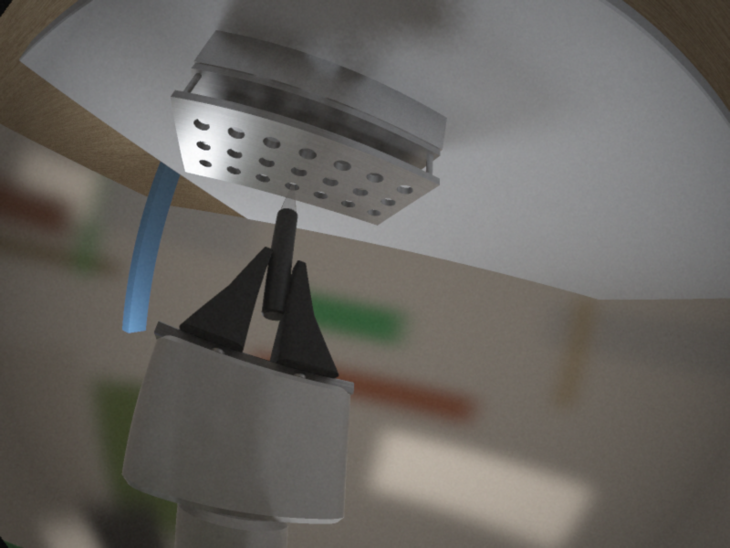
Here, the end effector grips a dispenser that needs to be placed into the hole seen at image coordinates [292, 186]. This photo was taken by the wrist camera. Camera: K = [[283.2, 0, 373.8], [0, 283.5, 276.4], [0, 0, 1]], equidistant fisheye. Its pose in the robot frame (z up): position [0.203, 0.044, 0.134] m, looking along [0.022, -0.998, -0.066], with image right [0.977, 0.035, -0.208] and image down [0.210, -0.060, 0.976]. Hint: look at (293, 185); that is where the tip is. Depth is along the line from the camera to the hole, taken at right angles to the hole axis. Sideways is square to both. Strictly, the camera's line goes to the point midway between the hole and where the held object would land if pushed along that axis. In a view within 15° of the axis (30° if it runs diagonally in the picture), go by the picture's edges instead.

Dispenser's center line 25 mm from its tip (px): (288, 212)
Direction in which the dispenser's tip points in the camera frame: [-0.06, -0.86, 0.51]
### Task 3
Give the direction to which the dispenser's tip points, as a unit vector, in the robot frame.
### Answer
[-0.23, -0.46, -0.86]
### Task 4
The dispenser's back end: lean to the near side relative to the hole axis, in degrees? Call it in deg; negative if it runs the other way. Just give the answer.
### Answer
20
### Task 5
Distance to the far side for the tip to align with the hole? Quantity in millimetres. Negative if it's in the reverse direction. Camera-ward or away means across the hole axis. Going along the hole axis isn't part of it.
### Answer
30.7
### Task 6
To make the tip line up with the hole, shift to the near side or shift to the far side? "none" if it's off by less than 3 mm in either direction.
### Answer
Far side
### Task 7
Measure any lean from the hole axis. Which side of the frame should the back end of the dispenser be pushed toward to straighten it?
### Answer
Left
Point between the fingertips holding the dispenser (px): (283, 259)
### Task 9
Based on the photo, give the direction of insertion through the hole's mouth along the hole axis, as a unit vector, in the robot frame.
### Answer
[-0.07, -0.17, -0.98]
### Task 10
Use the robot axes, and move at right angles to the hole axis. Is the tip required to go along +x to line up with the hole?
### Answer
No
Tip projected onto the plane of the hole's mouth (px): (298, 166)
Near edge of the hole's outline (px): (293, 183)
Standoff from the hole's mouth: 15.8 mm
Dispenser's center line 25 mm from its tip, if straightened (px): (284, 219)
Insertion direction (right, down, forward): [0.13, -0.96, 0.23]
